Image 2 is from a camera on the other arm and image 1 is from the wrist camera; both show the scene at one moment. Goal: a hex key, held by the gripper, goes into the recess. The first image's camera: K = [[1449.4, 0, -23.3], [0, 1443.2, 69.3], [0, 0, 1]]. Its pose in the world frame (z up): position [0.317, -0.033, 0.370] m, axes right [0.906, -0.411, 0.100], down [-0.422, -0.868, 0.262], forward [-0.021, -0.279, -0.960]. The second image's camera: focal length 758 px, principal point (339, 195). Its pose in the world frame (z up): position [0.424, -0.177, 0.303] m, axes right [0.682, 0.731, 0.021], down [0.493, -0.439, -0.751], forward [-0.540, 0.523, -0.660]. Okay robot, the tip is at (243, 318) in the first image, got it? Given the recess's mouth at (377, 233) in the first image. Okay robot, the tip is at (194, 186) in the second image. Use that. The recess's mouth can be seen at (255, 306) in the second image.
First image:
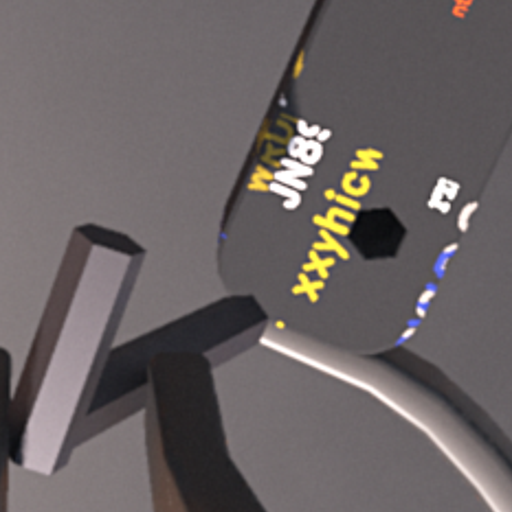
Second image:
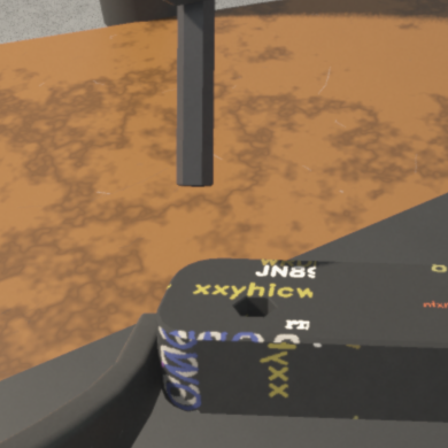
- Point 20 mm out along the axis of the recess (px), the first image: (389, 279)
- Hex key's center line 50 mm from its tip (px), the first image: (56, 414)
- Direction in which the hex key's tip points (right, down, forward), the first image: [0.50, -0.03, 0.86]
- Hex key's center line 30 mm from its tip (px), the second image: (196, 22)
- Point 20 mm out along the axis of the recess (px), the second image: (252, 203)
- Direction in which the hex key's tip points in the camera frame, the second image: [-0.02, 1.00, 0.05]
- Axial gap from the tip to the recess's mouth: 17.2 mm
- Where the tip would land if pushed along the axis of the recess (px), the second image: (199, 268)
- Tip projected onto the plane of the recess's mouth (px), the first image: (246, 276)
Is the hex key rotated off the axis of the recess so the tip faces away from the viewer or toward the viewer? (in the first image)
Away
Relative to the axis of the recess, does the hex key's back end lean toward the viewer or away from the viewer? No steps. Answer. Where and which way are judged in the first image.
Toward
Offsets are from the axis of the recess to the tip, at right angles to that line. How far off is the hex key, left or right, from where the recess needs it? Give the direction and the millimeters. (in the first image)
17.4 mm left
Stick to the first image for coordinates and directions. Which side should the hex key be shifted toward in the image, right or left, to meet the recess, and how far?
Right, 17.4 mm
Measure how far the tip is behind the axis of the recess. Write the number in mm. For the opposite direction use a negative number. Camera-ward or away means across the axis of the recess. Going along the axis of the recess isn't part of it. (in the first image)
4.8
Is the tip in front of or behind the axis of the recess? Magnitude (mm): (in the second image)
Behind, 15.1 mm
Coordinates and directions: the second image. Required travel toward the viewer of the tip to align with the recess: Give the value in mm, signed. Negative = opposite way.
15.1
